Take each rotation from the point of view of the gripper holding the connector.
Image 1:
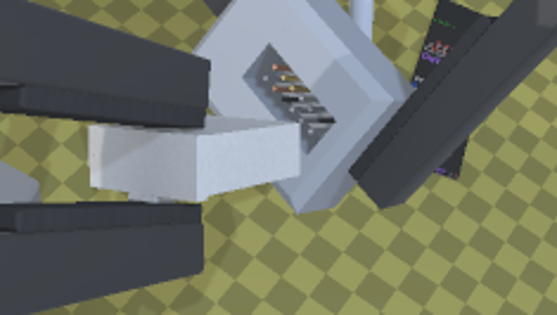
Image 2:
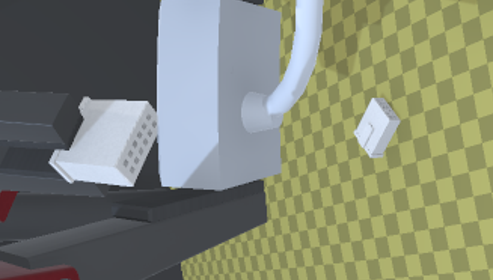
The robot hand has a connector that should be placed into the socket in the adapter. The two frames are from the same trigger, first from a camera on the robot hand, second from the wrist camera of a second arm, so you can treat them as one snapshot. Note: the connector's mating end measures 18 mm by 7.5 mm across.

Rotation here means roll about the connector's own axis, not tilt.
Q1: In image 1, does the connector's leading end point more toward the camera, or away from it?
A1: away
